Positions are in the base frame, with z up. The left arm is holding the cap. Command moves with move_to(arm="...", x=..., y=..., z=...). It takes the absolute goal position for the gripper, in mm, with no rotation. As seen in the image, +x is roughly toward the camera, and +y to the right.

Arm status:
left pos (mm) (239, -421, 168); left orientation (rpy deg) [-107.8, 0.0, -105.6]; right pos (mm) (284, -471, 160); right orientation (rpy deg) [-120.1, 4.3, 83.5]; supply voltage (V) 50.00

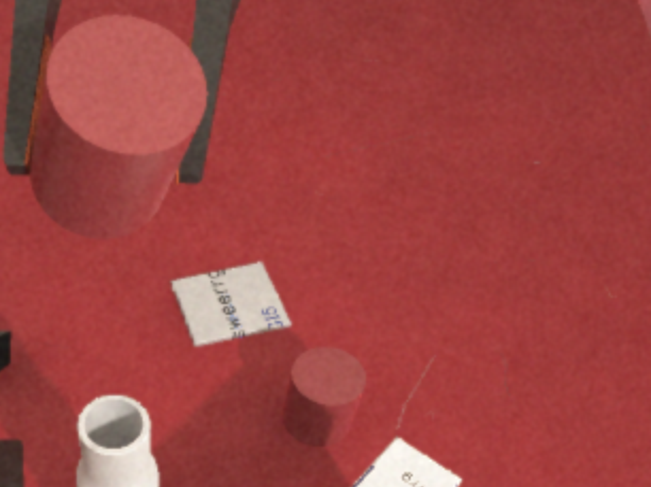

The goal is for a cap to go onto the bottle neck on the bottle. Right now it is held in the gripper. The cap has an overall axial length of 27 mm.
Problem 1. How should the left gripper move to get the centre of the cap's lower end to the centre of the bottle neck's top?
move_to(arm="left", x=239, y=-421, z=85)
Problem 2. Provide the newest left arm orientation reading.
[-107.8, 0.0, -105.6]
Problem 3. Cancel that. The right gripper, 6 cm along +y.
move_to(arm="right", x=284, y=-411, z=160)
